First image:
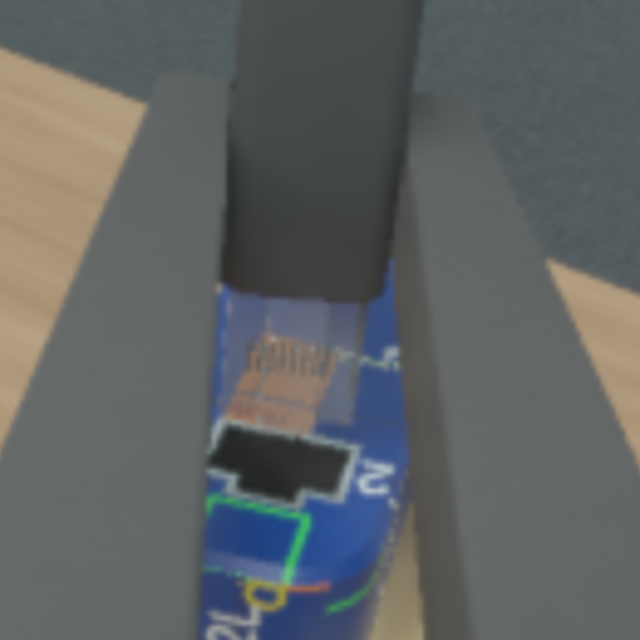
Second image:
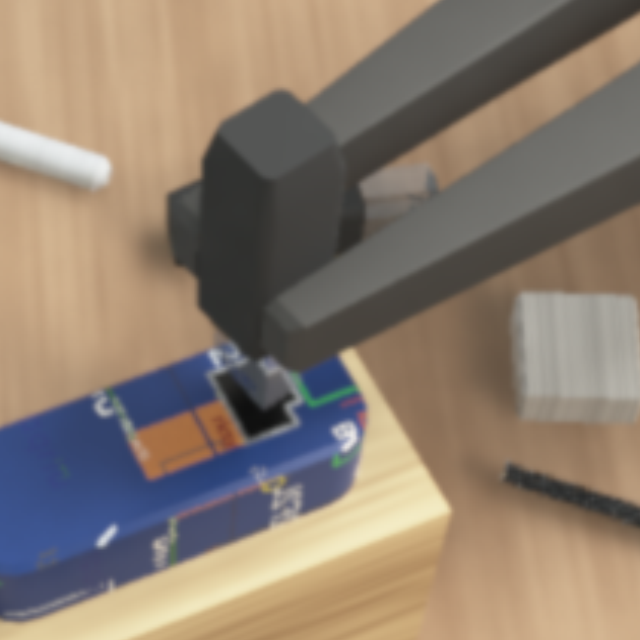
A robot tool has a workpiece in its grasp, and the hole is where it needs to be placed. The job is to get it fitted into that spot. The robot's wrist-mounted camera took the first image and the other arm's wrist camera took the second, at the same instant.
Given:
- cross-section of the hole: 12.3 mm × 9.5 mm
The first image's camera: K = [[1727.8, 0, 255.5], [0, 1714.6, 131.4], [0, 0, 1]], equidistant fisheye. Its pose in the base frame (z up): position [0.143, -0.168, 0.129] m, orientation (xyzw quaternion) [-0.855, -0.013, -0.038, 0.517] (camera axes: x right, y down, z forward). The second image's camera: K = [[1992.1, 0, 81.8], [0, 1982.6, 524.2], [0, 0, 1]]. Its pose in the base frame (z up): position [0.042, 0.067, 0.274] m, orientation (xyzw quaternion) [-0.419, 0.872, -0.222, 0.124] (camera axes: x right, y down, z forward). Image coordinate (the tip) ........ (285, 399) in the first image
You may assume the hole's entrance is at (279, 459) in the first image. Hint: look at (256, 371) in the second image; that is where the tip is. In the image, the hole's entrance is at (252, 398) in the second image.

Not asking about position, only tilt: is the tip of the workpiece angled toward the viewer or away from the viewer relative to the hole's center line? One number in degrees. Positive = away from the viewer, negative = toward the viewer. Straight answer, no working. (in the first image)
0
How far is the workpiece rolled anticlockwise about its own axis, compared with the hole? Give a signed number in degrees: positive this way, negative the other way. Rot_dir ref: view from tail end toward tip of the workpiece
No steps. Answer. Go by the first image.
+13
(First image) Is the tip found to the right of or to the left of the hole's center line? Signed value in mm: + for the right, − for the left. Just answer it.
0.0
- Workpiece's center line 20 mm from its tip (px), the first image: (306, 207)
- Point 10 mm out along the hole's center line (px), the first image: (289, 371)
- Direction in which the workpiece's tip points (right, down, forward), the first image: [-0.08, 0.88, 0.46]
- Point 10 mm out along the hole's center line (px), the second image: (256, 360)
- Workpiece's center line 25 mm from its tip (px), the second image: (265, 265)
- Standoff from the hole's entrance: 7.1 mm
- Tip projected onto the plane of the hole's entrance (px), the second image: (254, 398)
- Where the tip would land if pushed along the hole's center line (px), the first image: (278, 460)
